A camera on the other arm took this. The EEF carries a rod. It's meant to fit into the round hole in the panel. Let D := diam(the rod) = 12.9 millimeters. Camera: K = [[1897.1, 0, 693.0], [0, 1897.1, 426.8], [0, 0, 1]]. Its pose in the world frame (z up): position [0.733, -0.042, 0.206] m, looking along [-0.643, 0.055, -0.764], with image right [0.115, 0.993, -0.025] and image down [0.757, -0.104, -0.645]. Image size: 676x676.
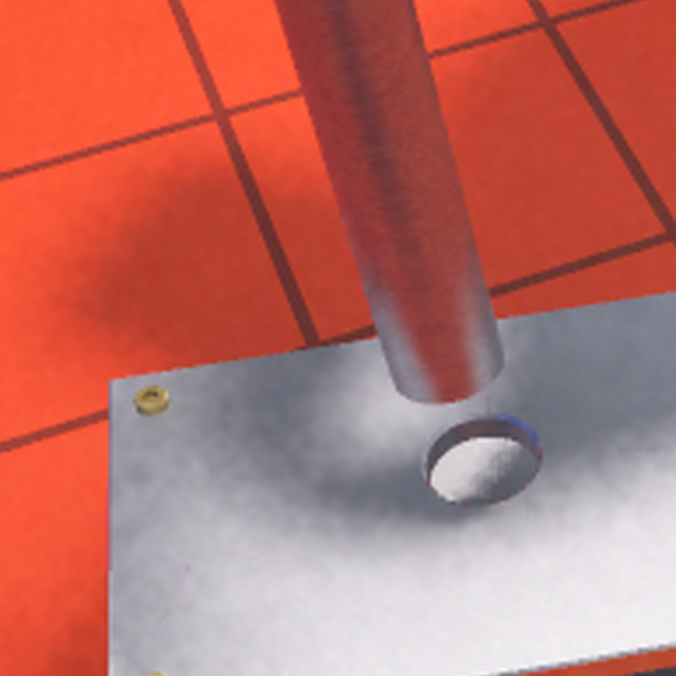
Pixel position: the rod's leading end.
(448, 365)

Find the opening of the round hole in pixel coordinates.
(482, 458)

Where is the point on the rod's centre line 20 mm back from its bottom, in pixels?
(407, 222)

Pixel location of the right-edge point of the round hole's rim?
(537, 448)

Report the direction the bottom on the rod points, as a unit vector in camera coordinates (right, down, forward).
[0.13, 0.73, 0.67]

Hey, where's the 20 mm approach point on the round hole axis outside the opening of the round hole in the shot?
(462, 345)

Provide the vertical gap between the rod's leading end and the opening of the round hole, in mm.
18.3

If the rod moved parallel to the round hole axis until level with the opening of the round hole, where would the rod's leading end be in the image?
(467, 468)

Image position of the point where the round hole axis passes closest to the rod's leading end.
(464, 355)

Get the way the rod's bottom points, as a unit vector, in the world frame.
[0.14, 0.09, -0.99]

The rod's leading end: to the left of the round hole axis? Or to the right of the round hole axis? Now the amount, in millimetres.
1.9 mm left

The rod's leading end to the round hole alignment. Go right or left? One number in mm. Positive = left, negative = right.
-1.9

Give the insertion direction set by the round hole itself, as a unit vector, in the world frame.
[0.00, 0.00, -1.00]

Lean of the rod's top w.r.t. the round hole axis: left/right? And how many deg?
4° left

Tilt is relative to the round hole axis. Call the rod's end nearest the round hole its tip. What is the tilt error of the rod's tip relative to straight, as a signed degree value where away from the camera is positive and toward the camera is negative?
-8°

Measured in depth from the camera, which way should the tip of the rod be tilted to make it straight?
Away from the camera

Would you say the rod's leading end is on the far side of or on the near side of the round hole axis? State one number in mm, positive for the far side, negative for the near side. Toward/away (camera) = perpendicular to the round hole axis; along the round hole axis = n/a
-1.2

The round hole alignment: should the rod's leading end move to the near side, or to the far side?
far side

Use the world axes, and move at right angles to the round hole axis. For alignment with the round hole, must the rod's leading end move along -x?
yes

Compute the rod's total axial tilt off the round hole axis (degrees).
9

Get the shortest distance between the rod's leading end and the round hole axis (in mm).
2.3
